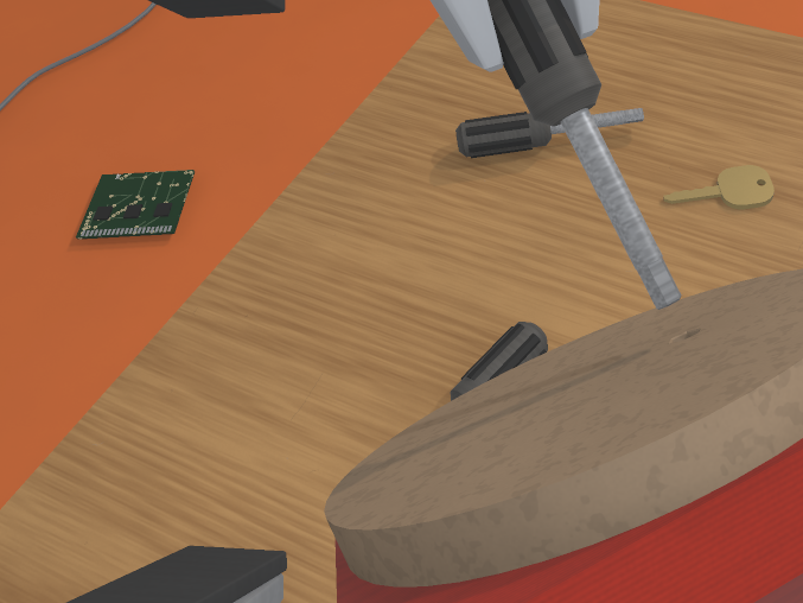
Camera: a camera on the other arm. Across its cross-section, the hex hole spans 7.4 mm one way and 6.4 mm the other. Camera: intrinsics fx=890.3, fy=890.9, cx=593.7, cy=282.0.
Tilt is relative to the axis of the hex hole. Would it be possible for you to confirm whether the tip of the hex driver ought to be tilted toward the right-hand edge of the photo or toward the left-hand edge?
It ought to be tilted toward the left-hand edge.

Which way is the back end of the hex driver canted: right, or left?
It's canted left.

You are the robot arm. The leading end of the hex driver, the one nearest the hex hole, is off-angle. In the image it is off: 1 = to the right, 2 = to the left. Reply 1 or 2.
1

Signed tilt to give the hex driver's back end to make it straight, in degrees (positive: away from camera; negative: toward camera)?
-2°
